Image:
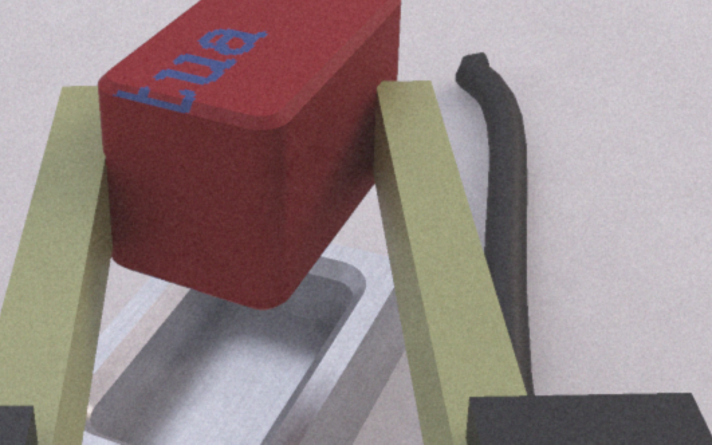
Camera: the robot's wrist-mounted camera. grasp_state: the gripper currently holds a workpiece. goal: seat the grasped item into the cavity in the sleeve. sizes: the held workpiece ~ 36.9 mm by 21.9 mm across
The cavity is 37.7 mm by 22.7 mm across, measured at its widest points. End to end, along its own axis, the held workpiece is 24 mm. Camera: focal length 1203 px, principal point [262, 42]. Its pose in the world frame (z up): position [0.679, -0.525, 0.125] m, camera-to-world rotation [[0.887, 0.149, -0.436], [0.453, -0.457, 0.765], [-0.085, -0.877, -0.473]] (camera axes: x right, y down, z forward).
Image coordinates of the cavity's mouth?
[226, 341]
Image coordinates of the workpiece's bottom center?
[261, 207]
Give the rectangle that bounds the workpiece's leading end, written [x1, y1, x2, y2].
[112, 123, 390, 314]
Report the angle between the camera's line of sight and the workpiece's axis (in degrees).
55.8°
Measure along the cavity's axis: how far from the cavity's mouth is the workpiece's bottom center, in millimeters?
24.6 mm
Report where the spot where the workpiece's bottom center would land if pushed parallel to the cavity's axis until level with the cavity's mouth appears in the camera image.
[277, 360]
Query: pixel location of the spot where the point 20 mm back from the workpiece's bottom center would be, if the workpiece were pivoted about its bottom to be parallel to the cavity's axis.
[246, 63]
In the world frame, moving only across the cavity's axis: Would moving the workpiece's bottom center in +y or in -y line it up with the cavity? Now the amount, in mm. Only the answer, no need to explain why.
+y, 0.7 mm
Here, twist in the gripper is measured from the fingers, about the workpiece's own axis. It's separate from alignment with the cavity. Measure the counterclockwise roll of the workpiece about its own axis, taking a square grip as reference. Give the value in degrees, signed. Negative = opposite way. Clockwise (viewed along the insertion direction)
-27.5
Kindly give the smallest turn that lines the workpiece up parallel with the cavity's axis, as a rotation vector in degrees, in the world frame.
[4, -3, 0]
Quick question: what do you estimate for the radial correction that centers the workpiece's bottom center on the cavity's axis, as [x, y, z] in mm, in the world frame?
[-8.0, 0.7, 0.0]
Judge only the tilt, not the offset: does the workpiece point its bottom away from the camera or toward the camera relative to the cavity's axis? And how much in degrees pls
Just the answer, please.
Toward, 1.5°
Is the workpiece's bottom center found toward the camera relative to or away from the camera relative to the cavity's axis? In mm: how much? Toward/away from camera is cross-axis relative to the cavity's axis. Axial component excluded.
Toward, 4.9 mm
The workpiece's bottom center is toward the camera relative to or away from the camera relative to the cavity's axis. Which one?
Toward
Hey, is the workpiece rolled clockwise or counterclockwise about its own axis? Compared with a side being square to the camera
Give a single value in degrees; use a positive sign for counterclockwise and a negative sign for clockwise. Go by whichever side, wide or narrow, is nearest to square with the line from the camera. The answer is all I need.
-26.8
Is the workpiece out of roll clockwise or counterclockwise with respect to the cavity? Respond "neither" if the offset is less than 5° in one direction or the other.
neither
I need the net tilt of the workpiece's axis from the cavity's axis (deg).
4.8°
